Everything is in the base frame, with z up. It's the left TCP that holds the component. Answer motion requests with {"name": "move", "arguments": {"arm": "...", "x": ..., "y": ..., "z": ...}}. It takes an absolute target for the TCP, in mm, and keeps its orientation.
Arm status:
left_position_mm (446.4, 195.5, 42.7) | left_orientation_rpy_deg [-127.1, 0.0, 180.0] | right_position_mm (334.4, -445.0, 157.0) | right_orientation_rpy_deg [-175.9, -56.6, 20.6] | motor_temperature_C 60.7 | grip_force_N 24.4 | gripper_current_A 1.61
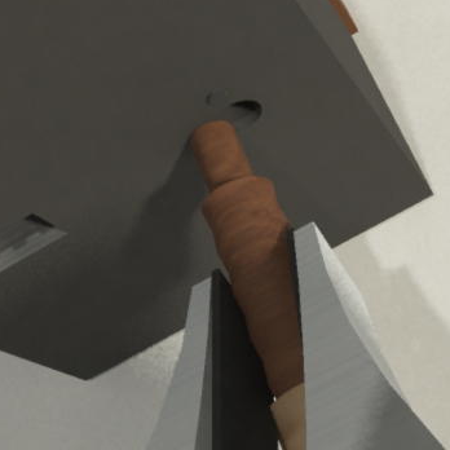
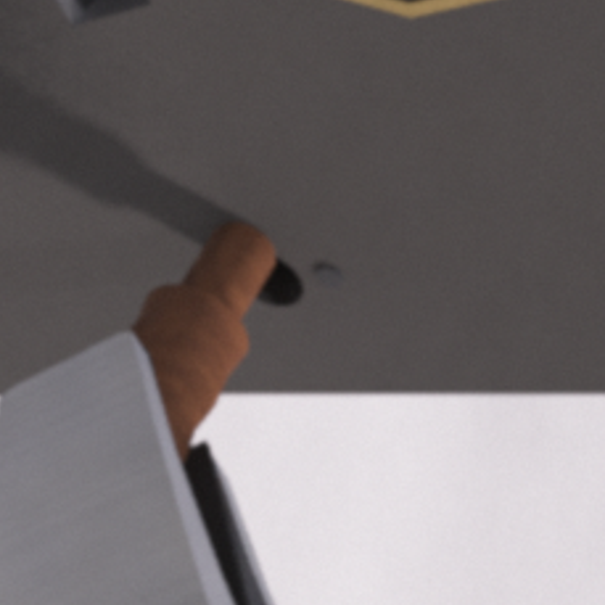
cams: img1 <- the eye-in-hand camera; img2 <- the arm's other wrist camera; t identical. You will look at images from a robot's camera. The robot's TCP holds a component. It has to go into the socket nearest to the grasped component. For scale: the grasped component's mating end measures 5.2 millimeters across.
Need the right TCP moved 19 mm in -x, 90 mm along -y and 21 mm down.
{"name": "move", "arguments": {"arm": "right", "x": 315.4, "y": -535.0, "z": 136.0}}
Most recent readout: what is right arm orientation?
[-175.9, -56.6, 20.6]
